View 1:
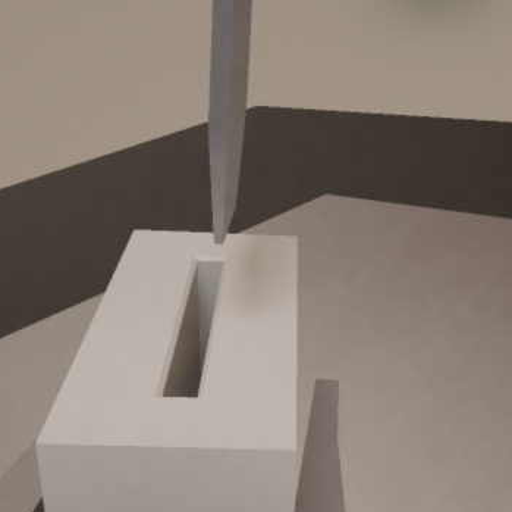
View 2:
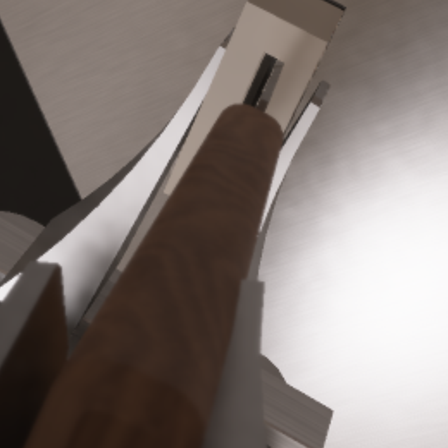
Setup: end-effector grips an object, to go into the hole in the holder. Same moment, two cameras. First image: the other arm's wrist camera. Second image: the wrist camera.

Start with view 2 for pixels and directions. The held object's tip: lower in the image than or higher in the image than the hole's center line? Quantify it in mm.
higher, 1.8 mm
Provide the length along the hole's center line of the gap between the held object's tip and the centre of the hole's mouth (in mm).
6.2 mm
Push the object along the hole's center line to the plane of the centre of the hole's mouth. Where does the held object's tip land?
(258, 111)
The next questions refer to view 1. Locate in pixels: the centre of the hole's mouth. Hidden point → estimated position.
(197, 315)
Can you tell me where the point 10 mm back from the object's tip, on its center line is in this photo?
(232, 80)
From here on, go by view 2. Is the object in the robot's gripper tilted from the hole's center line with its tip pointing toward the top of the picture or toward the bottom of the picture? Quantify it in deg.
down, 6°
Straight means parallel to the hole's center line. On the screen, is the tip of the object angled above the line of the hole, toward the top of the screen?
No
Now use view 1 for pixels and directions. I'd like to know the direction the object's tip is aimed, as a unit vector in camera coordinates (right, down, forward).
[-0.09, 0.91, 0.40]
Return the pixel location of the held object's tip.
(225, 223)
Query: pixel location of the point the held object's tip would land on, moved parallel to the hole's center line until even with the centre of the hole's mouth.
(226, 301)
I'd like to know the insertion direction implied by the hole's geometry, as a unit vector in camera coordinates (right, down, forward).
[-0.05, 0.85, 0.52]
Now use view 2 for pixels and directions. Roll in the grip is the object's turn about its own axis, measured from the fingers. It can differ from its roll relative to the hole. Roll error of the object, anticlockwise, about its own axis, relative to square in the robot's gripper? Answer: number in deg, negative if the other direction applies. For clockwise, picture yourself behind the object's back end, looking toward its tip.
-21
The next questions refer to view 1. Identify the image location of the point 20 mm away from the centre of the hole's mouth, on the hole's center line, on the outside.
(188, 27)
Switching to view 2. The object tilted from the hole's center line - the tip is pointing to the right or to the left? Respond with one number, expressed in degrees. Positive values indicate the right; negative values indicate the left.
-6
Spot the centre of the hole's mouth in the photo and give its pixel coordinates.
(241, 120)
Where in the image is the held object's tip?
(252, 120)
